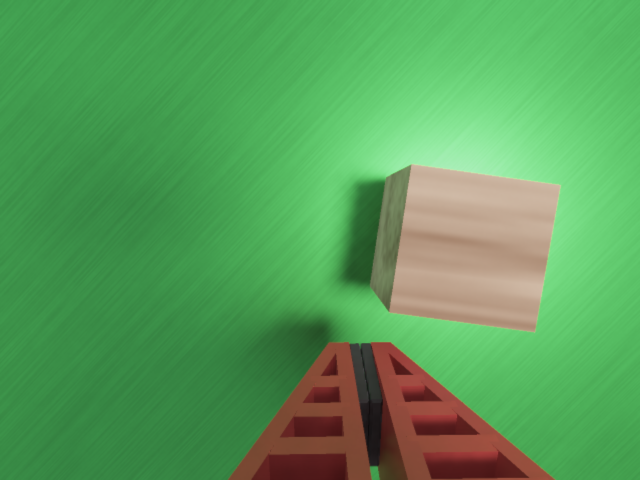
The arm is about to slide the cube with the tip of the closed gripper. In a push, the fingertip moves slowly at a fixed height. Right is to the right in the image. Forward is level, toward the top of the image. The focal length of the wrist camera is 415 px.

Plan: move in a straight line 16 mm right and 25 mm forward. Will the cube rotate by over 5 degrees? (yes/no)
yes

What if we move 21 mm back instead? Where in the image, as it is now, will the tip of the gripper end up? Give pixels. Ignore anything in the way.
[358, 454]

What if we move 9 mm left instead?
[320, 372]

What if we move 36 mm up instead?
[383, 461]

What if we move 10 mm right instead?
[400, 372]
